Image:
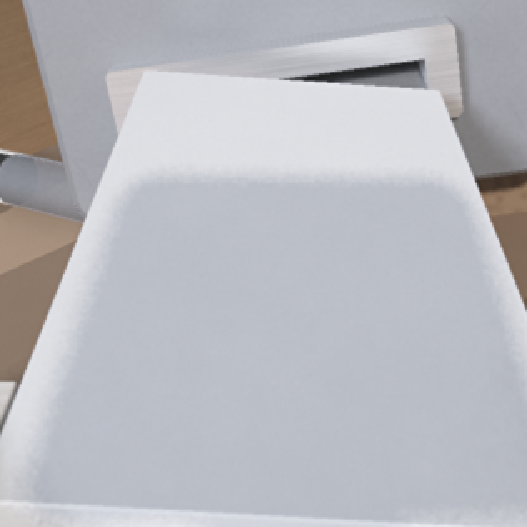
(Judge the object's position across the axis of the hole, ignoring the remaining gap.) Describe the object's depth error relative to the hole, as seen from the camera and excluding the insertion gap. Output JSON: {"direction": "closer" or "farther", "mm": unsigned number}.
{"direction": "closer", "mm": 2.8}
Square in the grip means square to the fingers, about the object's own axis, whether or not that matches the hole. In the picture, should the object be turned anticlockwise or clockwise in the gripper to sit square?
anticlockwise
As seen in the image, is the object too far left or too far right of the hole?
Too far right
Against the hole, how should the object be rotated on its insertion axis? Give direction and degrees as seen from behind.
Anticlockwise 13°
